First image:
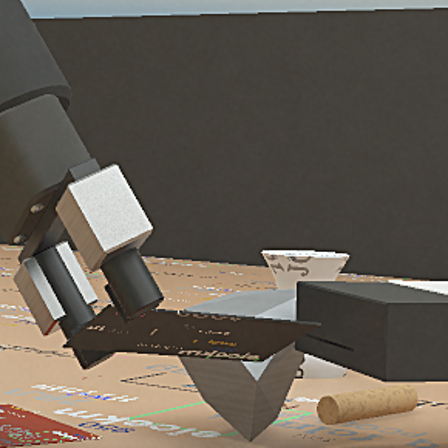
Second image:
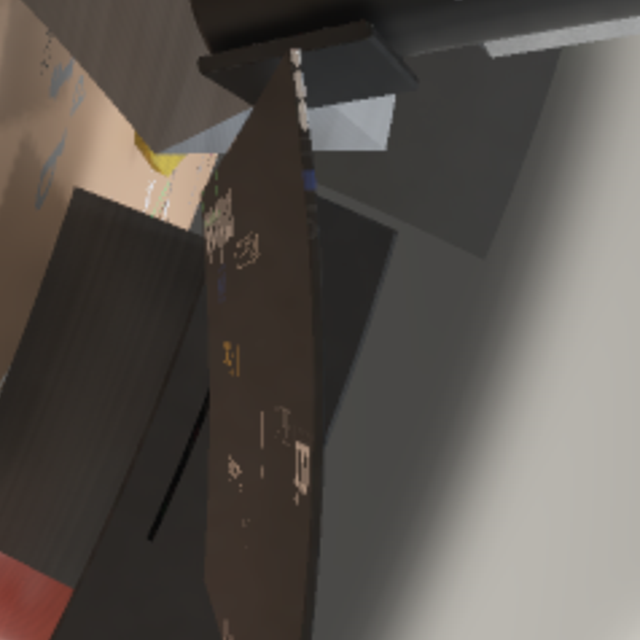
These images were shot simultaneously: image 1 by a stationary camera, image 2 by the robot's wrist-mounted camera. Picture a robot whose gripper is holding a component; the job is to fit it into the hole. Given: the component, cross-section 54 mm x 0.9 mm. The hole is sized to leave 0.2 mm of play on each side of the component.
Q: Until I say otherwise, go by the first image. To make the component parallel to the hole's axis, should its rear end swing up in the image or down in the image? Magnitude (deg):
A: 4 degrees down
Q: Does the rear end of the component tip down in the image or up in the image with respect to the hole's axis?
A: up
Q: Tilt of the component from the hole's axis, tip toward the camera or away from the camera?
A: away
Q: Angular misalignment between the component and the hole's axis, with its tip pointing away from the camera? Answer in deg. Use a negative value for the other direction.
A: +4
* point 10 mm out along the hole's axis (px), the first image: (302,341)
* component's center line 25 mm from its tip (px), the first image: (233,338)
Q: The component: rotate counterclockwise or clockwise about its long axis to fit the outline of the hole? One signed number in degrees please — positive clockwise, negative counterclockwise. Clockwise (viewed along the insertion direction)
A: +23
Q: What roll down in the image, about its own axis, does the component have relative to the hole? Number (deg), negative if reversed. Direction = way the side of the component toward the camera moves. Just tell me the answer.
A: -23
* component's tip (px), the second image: (212,387)
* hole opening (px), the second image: (216,378)
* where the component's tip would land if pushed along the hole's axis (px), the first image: (327,343)
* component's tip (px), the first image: (290,343)
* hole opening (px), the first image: (325,341)
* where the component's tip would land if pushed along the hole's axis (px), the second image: (208,390)
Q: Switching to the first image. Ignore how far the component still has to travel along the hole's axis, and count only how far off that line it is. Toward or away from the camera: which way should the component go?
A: Away from the camera
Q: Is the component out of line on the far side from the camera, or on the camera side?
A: On the camera side, 2 mm.
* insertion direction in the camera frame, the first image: [0.94, 0.06, 0.34]
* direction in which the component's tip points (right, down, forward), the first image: [0.91, 0.14, 0.38]
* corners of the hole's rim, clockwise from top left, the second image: (266,219), (273,222), (155,535), (148,532)
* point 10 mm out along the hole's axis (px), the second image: (218,376)
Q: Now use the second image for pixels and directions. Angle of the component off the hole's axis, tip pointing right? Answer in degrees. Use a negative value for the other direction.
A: -3
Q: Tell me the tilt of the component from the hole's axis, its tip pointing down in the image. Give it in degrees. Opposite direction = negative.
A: -5
